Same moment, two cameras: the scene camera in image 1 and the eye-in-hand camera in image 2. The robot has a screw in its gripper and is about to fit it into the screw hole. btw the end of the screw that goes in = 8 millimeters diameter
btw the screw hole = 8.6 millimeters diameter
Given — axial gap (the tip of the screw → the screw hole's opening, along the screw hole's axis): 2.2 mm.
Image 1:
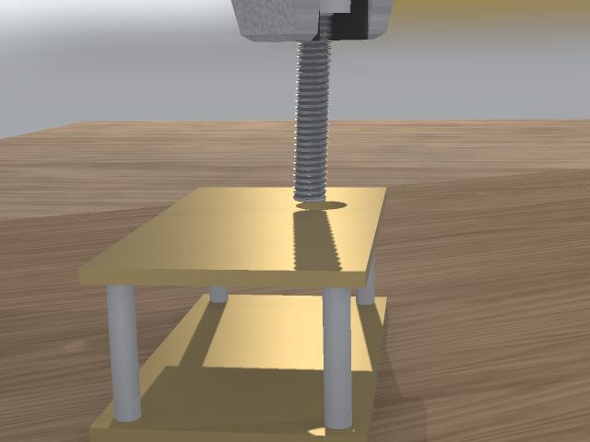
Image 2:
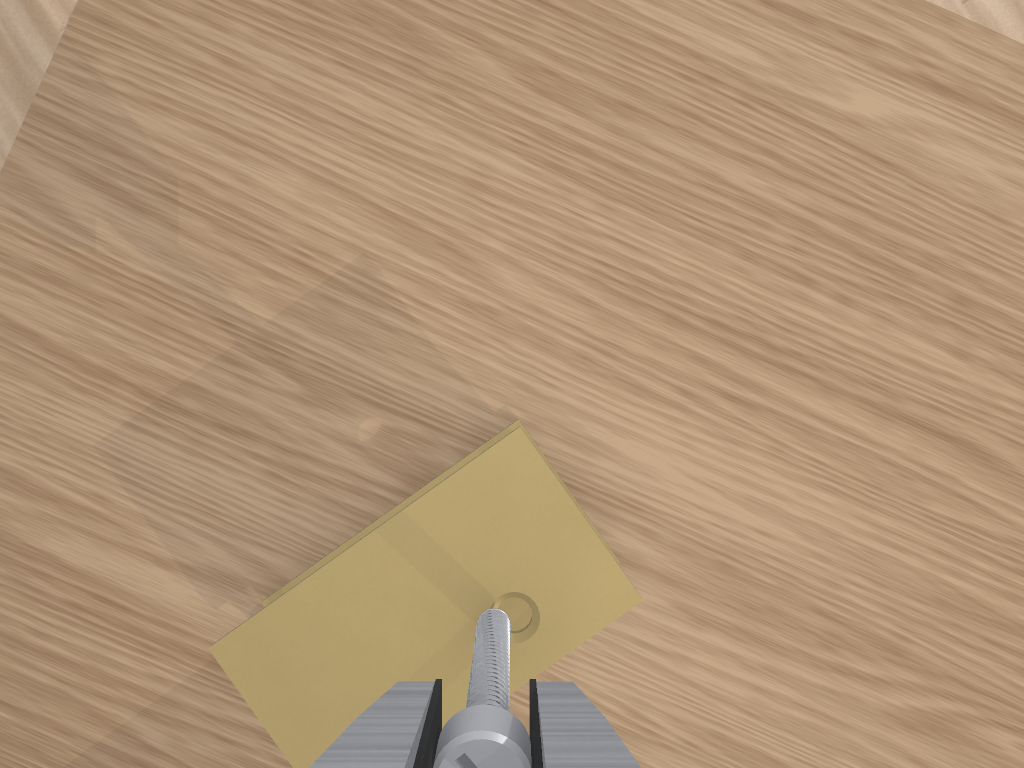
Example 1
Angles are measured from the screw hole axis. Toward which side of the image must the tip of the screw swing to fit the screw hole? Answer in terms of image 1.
Right

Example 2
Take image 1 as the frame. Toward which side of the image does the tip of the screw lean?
Left
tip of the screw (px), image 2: (494,623)
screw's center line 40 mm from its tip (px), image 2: (485,738)

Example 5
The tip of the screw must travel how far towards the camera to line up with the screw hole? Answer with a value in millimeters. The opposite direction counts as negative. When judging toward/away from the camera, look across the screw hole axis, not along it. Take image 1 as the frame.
-3.9

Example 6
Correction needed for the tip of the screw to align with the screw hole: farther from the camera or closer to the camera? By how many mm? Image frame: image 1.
farther, 3.9 mm

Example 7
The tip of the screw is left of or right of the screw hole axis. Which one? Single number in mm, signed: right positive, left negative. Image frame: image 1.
-2.8

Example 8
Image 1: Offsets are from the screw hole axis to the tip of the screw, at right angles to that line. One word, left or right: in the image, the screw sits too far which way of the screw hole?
left
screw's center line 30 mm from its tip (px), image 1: (313,69)
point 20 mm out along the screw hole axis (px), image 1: (320,120)
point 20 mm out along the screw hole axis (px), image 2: (514,656)
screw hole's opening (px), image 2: (514,617)
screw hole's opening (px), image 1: (321,205)
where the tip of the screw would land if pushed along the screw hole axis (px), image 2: (494,620)
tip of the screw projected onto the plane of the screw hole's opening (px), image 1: (309,208)

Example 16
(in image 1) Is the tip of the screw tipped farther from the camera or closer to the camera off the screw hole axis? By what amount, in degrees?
farther, 3.2°
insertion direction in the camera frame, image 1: [0.02, 0.98, 0.19]
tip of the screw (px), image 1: (309,199)

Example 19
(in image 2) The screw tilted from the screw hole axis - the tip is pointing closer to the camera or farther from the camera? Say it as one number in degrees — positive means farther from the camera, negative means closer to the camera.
-4.4
